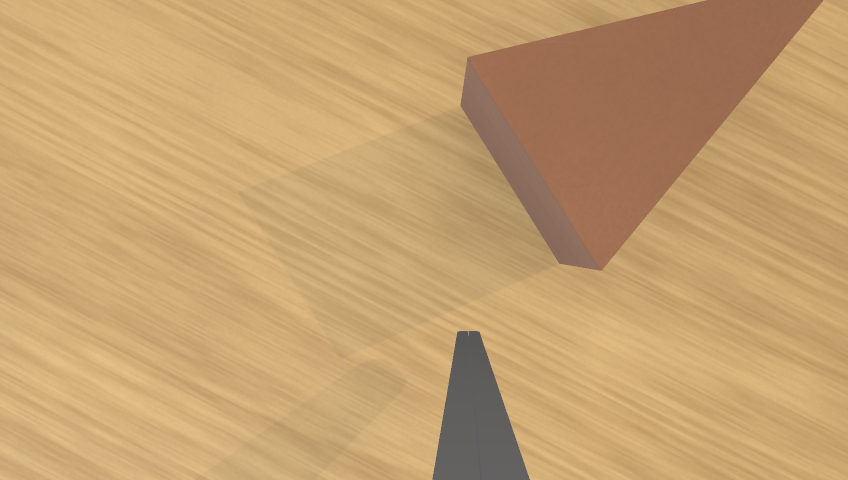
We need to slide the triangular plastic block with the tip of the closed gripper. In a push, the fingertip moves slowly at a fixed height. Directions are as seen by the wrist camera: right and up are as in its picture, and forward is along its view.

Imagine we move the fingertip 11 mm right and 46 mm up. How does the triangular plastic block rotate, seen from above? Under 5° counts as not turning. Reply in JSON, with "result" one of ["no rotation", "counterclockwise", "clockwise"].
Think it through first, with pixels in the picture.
The push goes from [467, 345] to [513, 142].
In the picture, it goes mostly up.
The center of mass is at [609, 120]. Projected to the push's height, it's at [602, 125].
The push's line passes left of the center of mass.
Pushing up, left of the center of mass, turns it clockwise.
Answer: {"result": "clockwise"}
